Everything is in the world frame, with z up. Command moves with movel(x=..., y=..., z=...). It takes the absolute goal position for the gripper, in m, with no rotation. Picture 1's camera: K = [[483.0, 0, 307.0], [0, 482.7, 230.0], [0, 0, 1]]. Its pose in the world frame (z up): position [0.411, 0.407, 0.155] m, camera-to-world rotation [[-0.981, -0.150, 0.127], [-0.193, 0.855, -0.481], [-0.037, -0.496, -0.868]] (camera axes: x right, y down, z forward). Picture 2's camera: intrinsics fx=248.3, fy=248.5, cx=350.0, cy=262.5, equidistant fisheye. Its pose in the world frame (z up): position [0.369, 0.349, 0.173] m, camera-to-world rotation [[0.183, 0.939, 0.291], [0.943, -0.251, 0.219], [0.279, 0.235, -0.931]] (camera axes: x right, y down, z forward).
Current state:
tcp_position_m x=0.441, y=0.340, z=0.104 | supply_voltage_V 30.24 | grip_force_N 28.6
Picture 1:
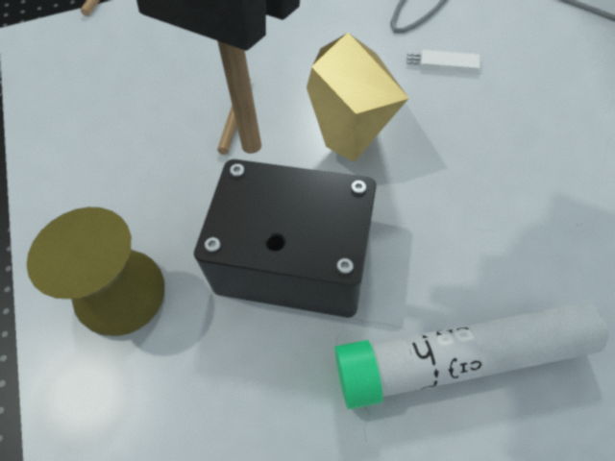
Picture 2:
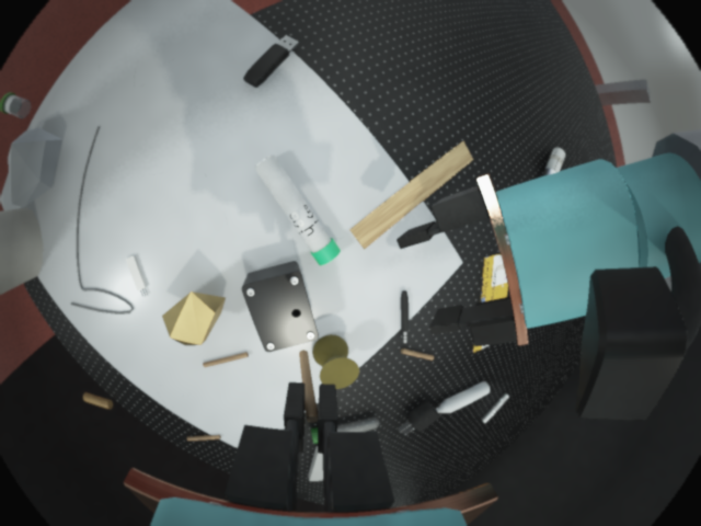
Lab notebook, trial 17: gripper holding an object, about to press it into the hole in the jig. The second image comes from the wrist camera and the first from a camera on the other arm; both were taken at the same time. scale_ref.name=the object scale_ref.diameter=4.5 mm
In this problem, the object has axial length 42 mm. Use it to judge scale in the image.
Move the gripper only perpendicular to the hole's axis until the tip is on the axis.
movel(x=0.440, y=0.341, z=0.104)
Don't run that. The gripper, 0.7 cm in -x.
movel(x=0.434, y=0.340, z=0.104)
